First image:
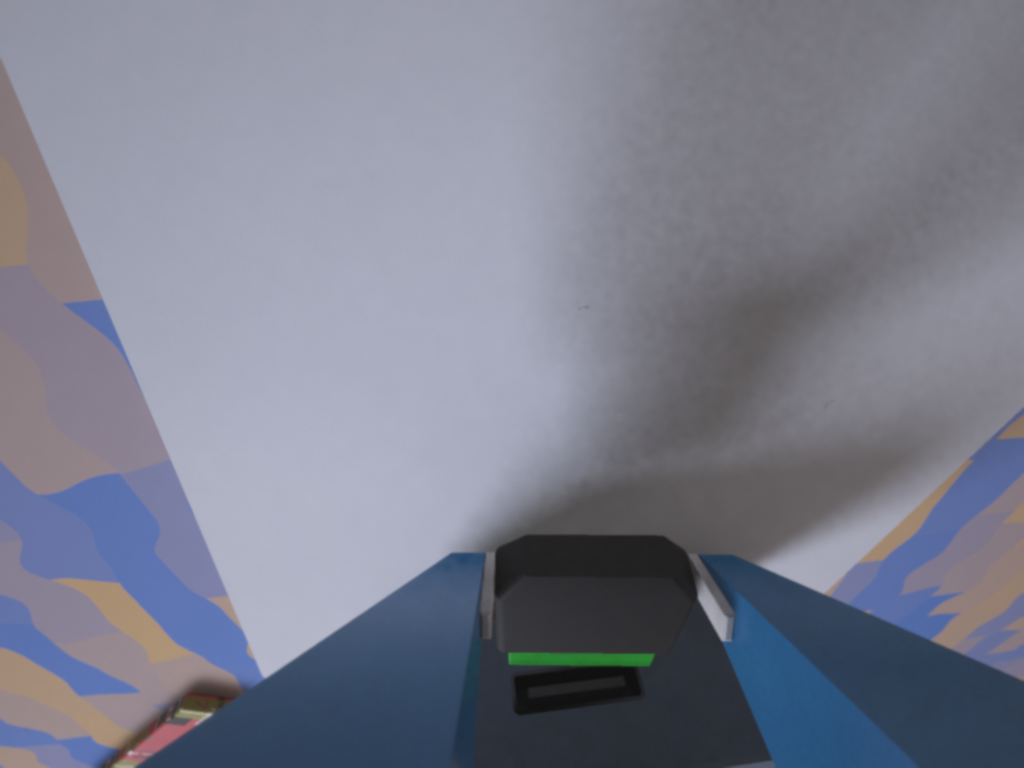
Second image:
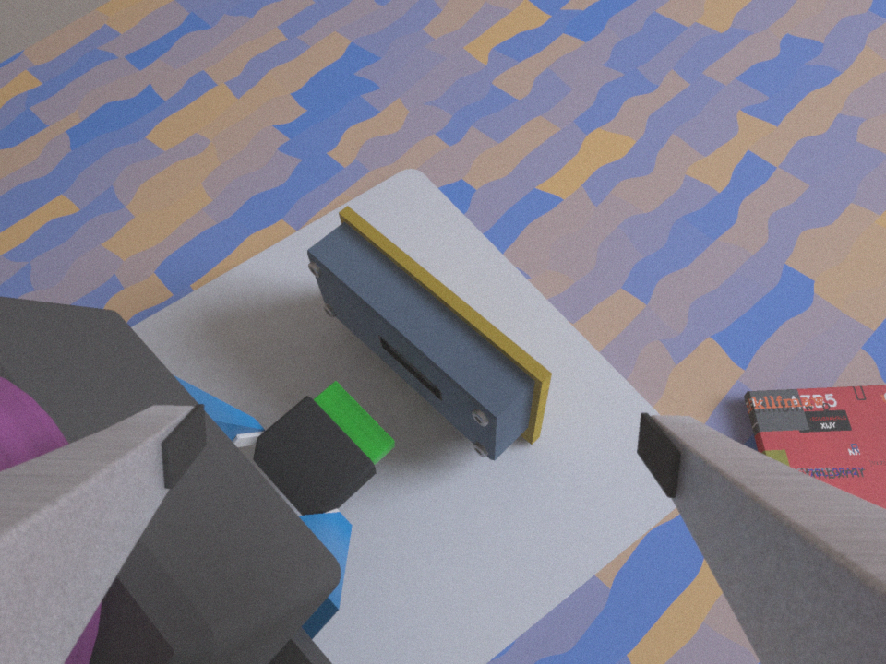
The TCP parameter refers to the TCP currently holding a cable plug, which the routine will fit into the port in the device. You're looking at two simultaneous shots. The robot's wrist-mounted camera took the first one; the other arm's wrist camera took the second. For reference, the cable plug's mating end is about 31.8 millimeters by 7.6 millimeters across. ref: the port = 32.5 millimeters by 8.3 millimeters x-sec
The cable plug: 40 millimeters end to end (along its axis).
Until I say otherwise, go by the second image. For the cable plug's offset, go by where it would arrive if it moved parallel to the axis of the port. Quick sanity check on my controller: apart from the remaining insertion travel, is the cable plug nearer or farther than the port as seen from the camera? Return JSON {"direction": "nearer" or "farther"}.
{"direction": "nearer"}

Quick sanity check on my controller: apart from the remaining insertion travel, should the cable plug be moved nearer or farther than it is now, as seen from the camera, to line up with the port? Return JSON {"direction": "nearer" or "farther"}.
{"direction": "farther"}

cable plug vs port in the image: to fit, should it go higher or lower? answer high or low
high
